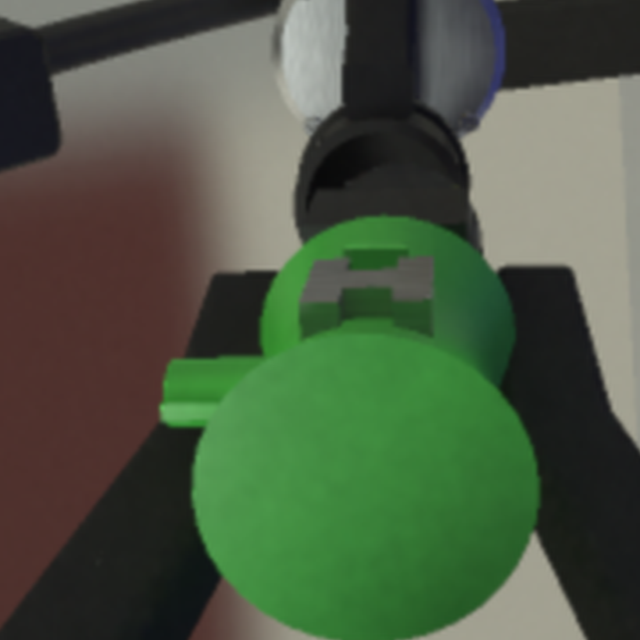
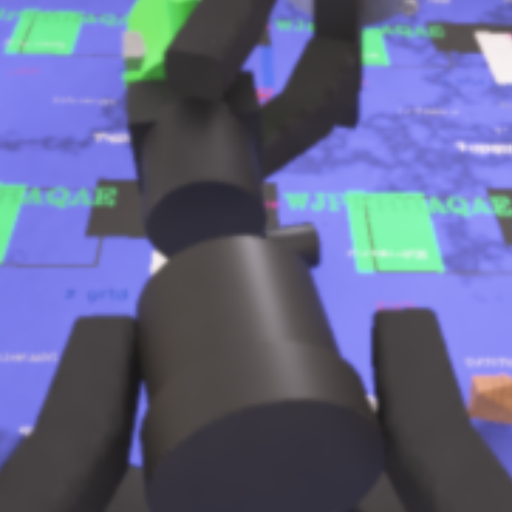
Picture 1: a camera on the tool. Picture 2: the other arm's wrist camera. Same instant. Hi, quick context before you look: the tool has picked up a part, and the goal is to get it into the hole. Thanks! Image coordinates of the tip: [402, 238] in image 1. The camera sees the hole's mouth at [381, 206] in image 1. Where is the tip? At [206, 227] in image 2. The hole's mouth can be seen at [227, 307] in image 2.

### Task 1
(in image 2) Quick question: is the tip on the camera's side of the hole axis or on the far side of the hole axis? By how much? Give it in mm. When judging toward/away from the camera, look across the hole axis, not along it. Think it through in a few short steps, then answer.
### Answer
Tip at [206, 227], hole at [227, 307]
Gap along the axis ≈ 23.1 mm
Pushed straight in, it lands at [229, 323]
Its miss has a component of 16.0 px away from the camera
Scale that way ≈ 4.72 px/mm
Offset = 16.0 / 4.72 = 3.4 mm
So: 3.4 mm to the far side
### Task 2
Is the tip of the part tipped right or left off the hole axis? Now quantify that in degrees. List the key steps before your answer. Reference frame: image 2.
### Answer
Tip at [206, 227]
30 mm back along its center line: [195, 123]
If it were straight, that would be at [182, 130]
The difference has a component of 13.9 px right
At about 5.16 px/mm, that's 13.9 / 5.16 = 2.7 mm
Its rear end leans asin(2.7 / 30) = 5° that way, so its tip points left
So: 5° left
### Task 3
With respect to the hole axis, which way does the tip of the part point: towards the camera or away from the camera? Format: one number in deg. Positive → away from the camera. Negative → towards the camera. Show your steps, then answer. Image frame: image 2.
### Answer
Tip at [206, 227]
30 mm back along its center line: [195, 123]
If it were straight, that would be at [182, 130]
The difference has a component of 4.1 px towards the camera
At about 4.38 px/mm, that's 4.1 / 4.38 = 0.9 mm
Its rear end leans asin(0.9 / 30) = 2° that way, so its tip points away from the camera
So: 2
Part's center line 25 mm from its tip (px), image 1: [392, 305]
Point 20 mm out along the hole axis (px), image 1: [377, 233]
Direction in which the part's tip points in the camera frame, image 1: [0.00, -0.25, 0.97]
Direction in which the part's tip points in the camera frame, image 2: [0.14, 0.69, -0.71]
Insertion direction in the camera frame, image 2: [0.23, 0.64, -0.73]
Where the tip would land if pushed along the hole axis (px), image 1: [403, 206]
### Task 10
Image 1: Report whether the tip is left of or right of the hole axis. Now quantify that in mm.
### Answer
3.4 mm right
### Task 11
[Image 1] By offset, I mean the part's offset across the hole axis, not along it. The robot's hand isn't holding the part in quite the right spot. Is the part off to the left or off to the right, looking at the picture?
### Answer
It's off to the right.
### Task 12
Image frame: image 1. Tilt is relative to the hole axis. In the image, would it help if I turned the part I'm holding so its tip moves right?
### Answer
No
